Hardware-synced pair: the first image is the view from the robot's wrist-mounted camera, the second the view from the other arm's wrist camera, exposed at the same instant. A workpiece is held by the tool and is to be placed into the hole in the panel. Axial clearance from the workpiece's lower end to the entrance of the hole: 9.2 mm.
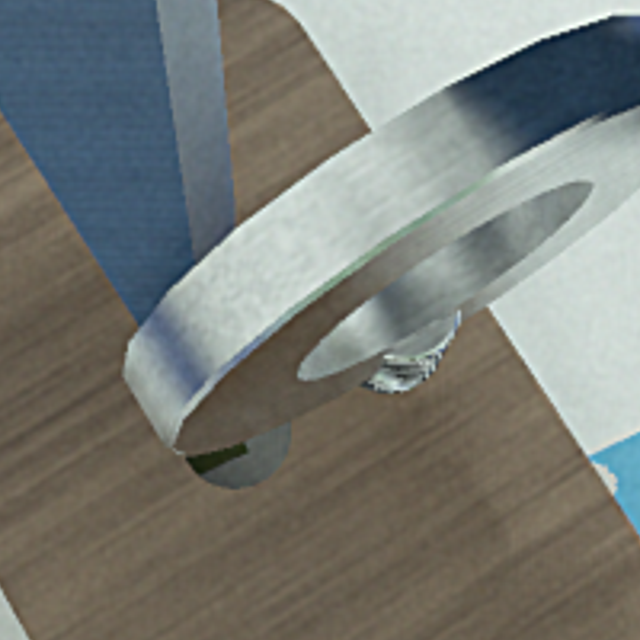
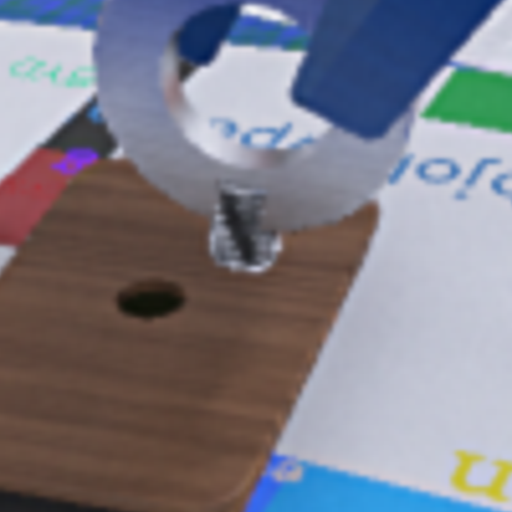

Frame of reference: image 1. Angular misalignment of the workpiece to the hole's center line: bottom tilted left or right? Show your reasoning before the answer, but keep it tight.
Bottom at (387, 341)
30 mm back along its center line: (440, 206)
If it were straight, that would be at (397, 240)
The difference has a component of 42.5 px right
At about 19.29 px/mm, that's 42.5 / 19.29 = 2.2 mm
Its top leans asin(2.2 / 30) = 4° that way, so its bottom points left
Final answer: Left

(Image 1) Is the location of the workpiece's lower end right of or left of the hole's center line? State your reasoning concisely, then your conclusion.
Bottom at (387, 341), hole at (235, 432)
Gap along the axis ≈ 9.2 mm
Pushed straight in, it lands at (385, 361)
Its miss has a component of 147.9 px right
Scale that way ≈ 13.09 px/mm
Offset = 147.9 / 13.09 = 11.3 mm
Final answer: Right

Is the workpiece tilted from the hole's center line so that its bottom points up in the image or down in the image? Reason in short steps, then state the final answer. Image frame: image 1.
Bottom at (387, 341)
30 mm back along its center line: (440, 206)
If it were straight, that would be at (397, 240)
The difference has a component of 34.6 px up in the image
At about 18.69 px/mm, that's 34.6 / 18.69 = 1.9 mm
Its top leans asin(1.9 / 30) = 4° that way, so its bottom points down in the image
Final answer: Down

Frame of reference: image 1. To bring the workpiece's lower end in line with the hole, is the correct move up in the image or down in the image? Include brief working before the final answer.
Bottom at (387, 341), hole at (235, 432)
Gap along the axis ≈ 9.2 mm
Pushed straight in, it lands at (385, 361)
Its miss has a component of 71.5 px up in the image
Scale that way ≈ 13.02 px/mm
Offset = 71.5 / 13.02 = 5.5 mm
Final answer: Down
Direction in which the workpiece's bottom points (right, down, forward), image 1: [-0.11, 0.30, 0.95]
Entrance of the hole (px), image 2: (151, 299)
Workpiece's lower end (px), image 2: (243, 254)
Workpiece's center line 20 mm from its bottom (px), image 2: (253, 100)
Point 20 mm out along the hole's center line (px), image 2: (139, 153)
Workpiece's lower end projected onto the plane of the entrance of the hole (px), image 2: (246, 320)

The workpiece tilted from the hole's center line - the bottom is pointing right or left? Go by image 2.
Left

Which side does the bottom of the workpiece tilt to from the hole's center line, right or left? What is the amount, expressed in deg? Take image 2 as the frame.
Left, 5 degrees

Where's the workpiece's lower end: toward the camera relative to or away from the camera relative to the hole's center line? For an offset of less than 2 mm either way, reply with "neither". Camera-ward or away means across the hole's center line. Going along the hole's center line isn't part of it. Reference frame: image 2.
Toward

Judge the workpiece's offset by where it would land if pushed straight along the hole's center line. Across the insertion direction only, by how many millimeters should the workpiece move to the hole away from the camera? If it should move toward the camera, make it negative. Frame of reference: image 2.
+5.8 mm
